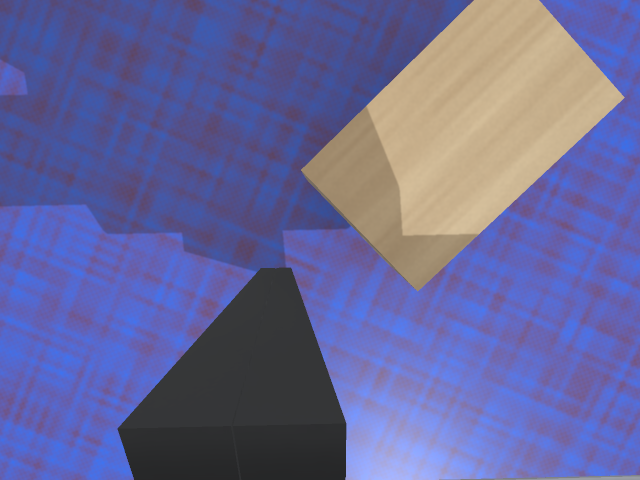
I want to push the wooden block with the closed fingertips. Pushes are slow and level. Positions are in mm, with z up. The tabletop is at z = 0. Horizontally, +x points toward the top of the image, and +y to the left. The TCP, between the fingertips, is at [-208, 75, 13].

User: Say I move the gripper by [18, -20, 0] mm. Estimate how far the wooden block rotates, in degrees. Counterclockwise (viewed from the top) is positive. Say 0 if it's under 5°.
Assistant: 0
